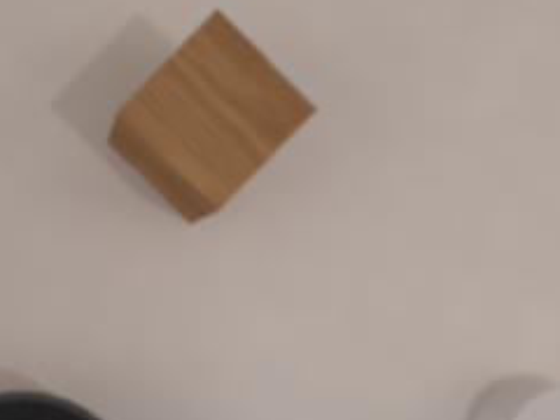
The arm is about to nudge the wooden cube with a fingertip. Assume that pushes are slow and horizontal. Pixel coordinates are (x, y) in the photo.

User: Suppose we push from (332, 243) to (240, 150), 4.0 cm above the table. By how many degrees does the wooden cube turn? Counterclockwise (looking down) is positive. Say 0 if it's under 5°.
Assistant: 0
